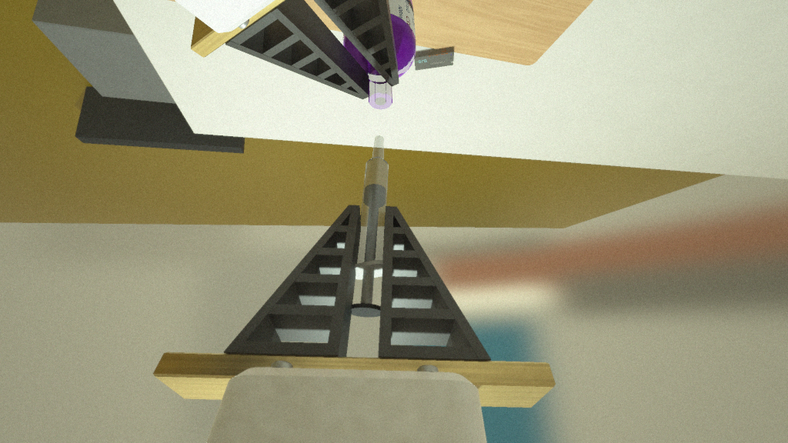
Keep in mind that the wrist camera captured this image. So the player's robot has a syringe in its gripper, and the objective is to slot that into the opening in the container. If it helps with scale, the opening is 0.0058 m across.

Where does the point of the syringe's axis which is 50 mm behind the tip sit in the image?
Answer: (372, 229)

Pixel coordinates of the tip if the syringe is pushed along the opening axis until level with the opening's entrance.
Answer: (378, 102)

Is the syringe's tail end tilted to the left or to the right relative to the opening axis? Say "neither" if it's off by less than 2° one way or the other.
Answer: left

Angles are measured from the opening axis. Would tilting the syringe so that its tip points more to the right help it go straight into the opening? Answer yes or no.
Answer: no

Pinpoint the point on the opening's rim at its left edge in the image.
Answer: (374, 101)

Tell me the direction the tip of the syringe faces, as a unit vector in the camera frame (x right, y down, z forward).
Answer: [0.03, -0.86, 0.51]

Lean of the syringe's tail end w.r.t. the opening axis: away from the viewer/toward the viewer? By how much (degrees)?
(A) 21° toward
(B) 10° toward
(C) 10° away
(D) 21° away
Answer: B

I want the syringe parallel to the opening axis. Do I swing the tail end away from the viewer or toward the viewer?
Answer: away

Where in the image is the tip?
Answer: (379, 138)

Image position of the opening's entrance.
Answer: (380, 101)
